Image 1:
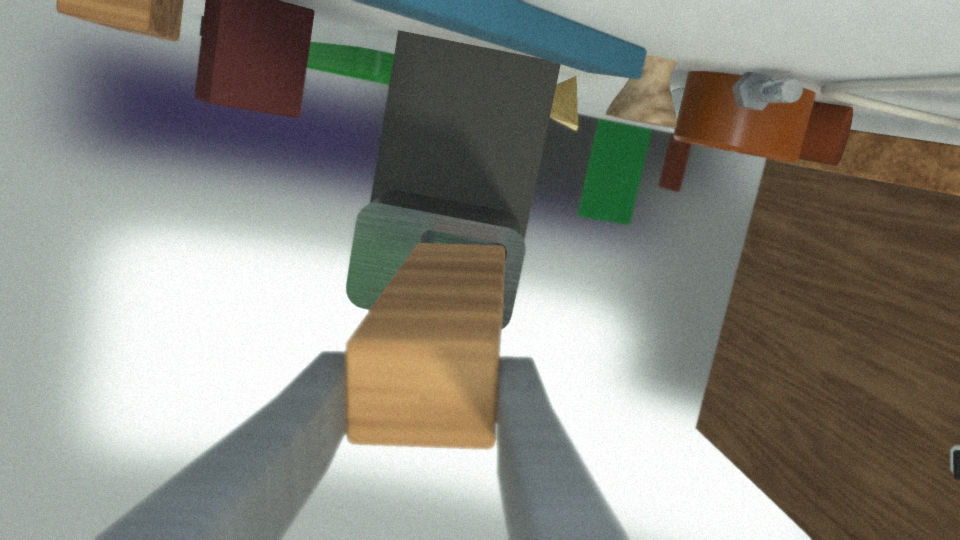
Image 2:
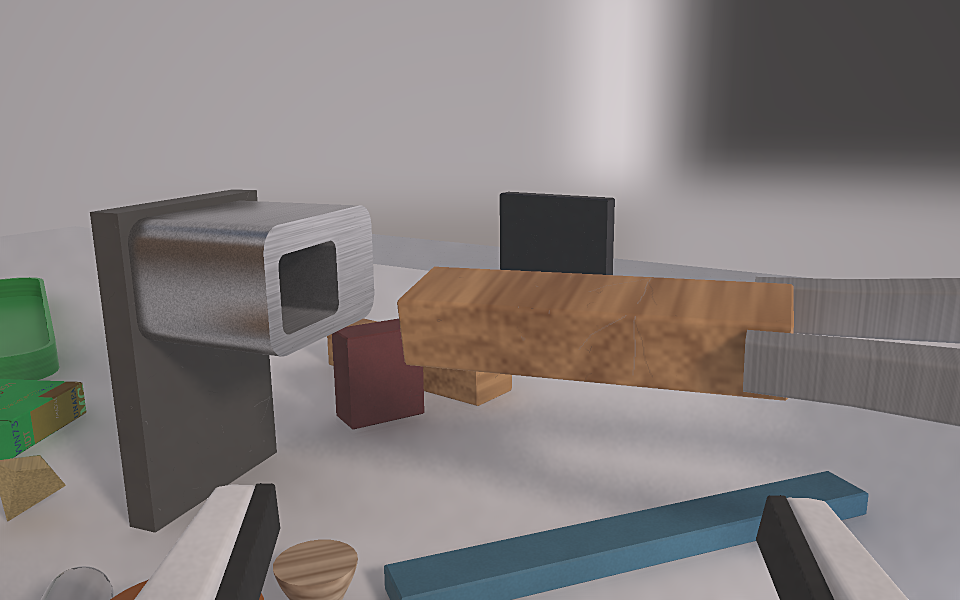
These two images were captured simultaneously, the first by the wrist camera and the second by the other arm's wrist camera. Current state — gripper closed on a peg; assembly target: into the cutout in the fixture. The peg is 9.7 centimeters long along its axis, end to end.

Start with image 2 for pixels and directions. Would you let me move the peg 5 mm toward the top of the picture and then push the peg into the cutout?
Not yet. Turn the peg 10° clockwise, as seen from its back end. Then make that move, and guide it straight in.

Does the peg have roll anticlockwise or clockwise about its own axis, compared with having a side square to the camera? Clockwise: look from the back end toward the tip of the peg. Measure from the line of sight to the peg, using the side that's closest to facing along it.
Anticlockwise

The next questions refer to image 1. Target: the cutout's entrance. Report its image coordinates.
x=459, y=269

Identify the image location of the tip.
x=459, y=276

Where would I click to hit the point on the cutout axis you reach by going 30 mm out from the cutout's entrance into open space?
x=455, y=289

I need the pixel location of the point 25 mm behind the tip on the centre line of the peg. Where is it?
x=453, y=296

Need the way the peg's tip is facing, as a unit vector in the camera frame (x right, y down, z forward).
[0.04, -0.20, 0.98]

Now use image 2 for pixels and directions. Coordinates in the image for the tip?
x=419, y=314

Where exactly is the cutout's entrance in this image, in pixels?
x=310, y=286

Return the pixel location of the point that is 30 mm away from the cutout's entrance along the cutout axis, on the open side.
x=401, y=293

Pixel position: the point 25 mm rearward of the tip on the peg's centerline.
x=504, y=320

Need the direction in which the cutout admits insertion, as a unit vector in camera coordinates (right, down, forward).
[-0.93, -0.08, 0.36]

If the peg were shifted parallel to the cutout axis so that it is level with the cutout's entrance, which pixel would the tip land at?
x=310, y=303

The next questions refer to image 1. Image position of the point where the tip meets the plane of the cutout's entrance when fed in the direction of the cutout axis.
x=463, y=255
